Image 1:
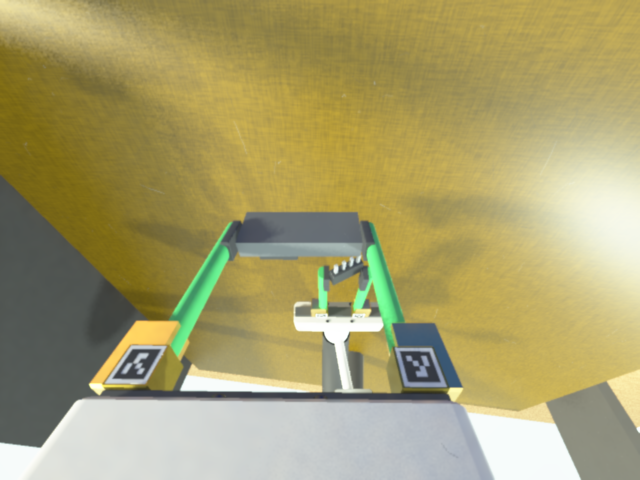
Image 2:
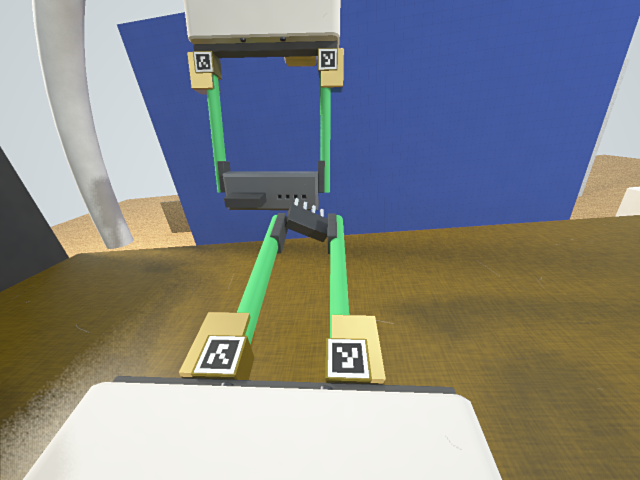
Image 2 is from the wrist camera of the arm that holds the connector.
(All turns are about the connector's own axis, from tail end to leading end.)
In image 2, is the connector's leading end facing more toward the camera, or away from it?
Away
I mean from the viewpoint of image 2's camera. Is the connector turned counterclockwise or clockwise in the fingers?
Clockwise
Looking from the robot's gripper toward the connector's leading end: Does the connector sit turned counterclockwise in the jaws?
No
